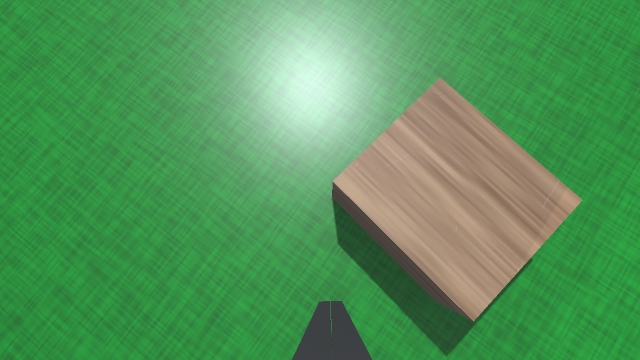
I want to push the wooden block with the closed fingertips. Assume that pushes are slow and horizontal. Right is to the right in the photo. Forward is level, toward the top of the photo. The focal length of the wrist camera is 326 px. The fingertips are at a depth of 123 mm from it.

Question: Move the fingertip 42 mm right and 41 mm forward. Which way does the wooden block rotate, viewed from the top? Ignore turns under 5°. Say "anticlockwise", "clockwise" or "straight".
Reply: straight

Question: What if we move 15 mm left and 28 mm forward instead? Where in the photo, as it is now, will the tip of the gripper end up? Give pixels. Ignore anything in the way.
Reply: [293, 237]

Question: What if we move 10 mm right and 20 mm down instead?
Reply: [354, 302]

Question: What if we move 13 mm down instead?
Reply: [330, 305]

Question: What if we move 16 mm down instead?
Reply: [330, 304]

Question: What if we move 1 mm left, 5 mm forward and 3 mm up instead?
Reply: [328, 297]

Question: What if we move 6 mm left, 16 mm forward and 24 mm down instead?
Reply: [318, 263]

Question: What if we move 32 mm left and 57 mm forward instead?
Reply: [252, 166]
